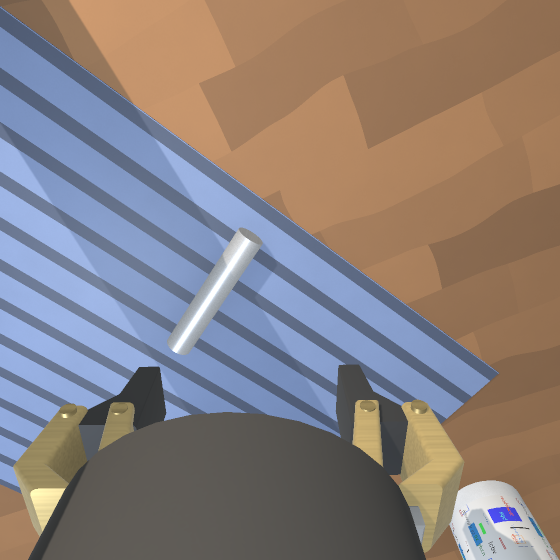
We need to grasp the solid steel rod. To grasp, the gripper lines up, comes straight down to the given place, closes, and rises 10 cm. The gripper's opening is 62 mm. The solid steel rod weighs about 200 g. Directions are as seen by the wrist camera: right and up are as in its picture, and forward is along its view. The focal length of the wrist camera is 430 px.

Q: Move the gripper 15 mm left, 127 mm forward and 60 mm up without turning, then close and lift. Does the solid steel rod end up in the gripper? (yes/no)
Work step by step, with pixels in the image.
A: Open fingertips: (193, 248) and (288, 247)
Their height above the table: 8 mm
Way in: clear.
The fingers overlap it by 10 mm from their tips.
Width at the pads: 30 mm
Once gripped, the pads press on it head-on.
Weight: about 200 g
Center of mass: (212, 293), 39 mm horizontally from the middle of where it's gripped
The pads can hold that.
Answer: yes

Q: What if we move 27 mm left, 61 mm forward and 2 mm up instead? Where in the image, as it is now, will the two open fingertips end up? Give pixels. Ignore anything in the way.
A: (142, 356) and (266, 354)

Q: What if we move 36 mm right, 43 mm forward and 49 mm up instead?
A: (268, 258) and (404, 257)
